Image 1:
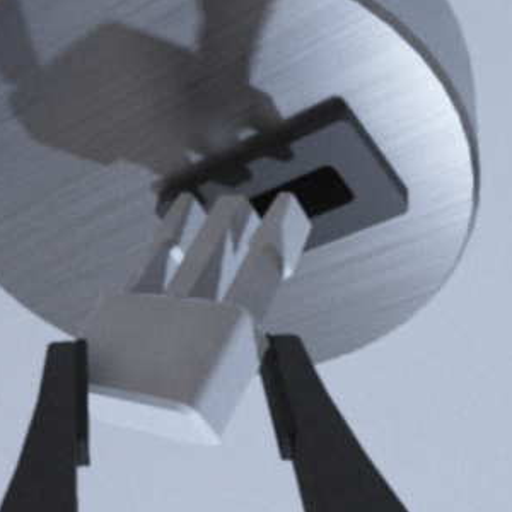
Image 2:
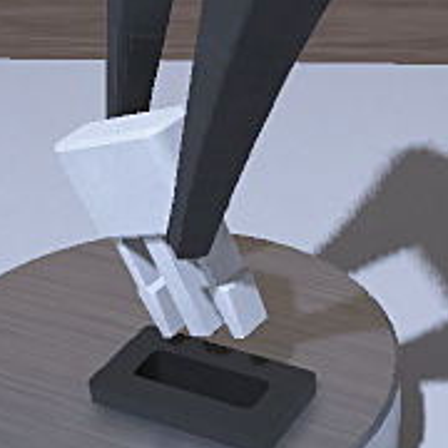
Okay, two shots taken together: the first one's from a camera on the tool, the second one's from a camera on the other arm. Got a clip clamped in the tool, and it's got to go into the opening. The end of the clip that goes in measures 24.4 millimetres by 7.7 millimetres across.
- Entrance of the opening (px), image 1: (276,209)
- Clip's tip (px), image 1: (243,209)
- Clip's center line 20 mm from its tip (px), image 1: (188,307)
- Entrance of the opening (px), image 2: (201,378)
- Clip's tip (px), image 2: (214,326)
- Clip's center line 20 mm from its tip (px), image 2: (167,230)
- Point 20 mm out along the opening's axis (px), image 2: (190,287)
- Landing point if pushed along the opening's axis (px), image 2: (217,356)
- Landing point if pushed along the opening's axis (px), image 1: (248,182)
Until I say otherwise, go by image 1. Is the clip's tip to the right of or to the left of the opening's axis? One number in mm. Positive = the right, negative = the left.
-5
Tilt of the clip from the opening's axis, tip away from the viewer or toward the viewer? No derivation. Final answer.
Toward
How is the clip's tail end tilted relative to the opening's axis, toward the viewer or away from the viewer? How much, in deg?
15 degrees away
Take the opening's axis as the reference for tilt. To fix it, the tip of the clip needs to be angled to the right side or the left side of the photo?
It needs to be angled to the left side.
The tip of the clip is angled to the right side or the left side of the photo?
It is angled to the right side.
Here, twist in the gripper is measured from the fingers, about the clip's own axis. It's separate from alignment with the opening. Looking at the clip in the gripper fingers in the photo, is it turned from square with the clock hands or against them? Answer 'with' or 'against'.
against
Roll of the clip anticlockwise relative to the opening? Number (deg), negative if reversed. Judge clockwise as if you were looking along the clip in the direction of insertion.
-9
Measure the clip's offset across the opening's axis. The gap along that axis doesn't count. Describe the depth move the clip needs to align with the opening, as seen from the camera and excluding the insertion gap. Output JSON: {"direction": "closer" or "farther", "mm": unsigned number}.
{"direction": "farther", "mm": 5}
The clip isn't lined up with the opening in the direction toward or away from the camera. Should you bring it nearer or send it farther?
Farther
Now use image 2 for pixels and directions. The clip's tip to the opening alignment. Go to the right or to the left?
Left
